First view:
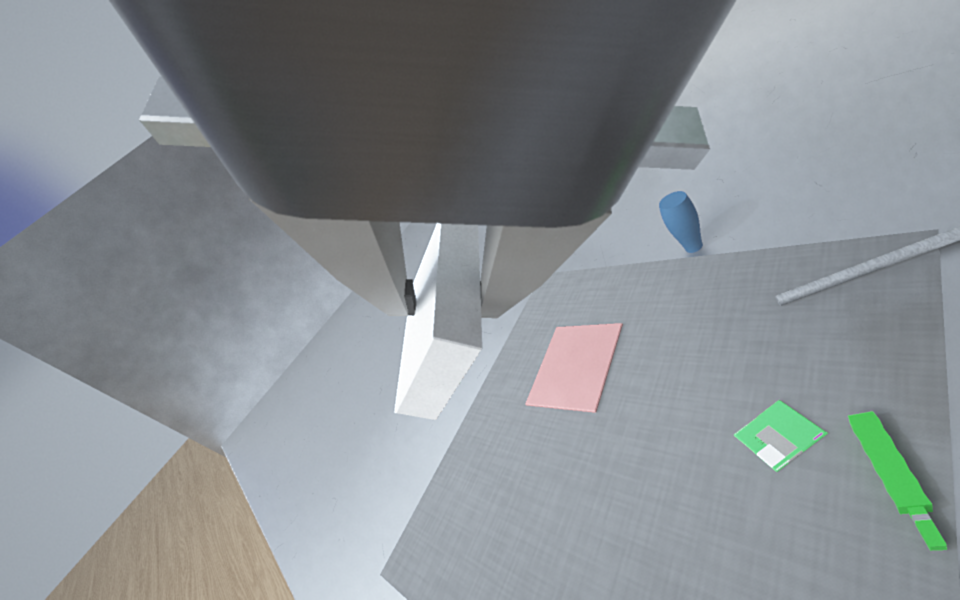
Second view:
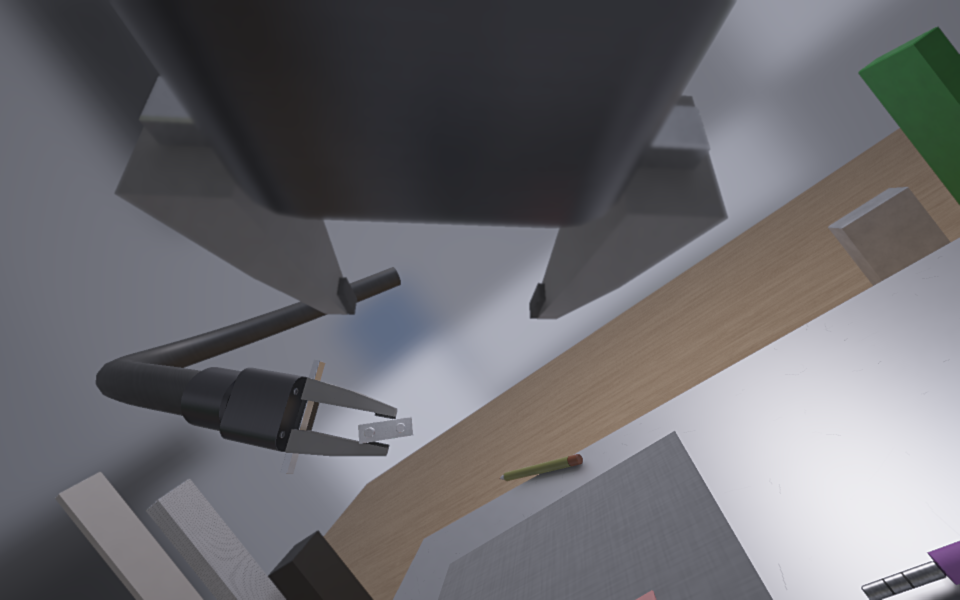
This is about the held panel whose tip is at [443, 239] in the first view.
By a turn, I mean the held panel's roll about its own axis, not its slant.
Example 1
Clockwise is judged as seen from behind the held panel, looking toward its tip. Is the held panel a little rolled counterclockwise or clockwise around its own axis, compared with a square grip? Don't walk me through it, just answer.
Clockwise

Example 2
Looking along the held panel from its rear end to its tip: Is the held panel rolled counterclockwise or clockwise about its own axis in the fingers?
Clockwise

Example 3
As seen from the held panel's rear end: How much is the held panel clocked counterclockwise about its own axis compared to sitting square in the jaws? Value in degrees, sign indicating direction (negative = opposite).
-18

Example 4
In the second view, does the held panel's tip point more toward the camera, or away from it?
Toward
